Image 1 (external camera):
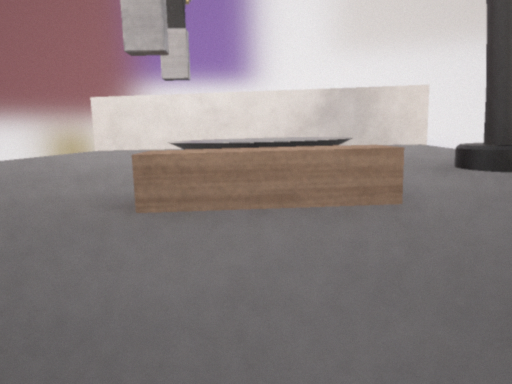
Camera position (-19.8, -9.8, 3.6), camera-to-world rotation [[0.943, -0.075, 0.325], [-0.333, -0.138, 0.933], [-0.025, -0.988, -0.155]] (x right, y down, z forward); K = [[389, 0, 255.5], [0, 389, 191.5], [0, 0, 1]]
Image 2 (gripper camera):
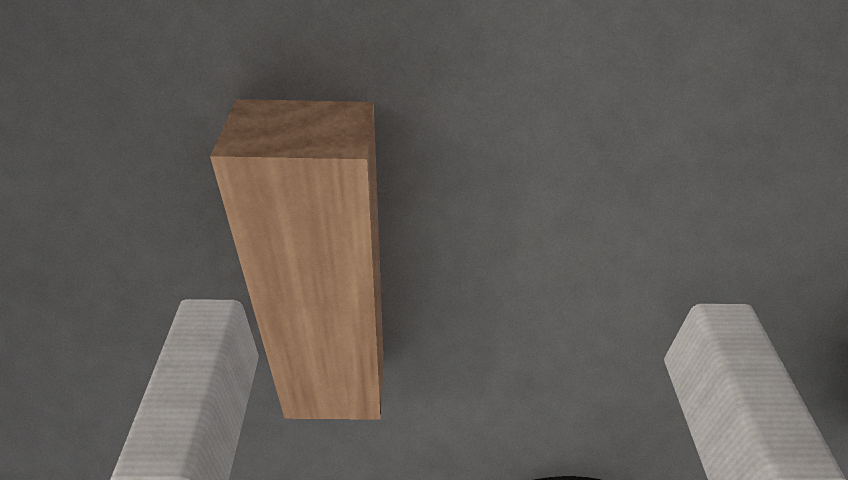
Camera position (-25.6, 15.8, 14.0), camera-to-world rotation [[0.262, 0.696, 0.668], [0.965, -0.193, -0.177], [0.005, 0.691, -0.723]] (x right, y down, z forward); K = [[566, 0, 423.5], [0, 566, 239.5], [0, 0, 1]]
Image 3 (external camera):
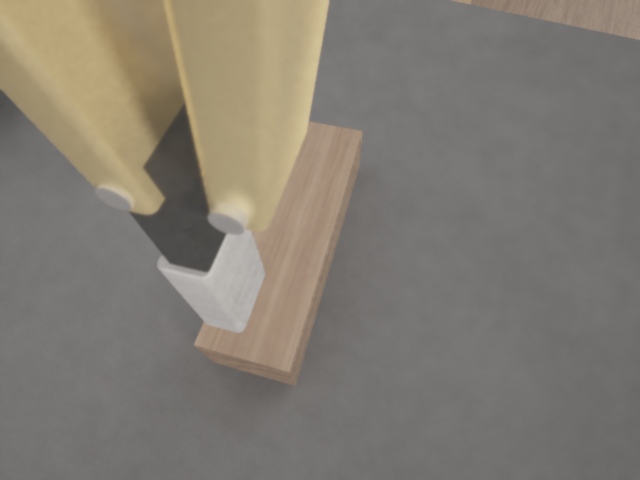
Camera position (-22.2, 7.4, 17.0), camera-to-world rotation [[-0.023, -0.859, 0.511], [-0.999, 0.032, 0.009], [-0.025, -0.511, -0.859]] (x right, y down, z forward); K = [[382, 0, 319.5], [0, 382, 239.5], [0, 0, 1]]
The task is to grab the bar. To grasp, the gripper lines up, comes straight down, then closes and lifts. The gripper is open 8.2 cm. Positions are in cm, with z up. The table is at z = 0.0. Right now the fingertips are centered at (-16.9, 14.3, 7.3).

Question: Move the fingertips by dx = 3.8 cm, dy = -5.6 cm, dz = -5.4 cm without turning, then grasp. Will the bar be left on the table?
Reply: No
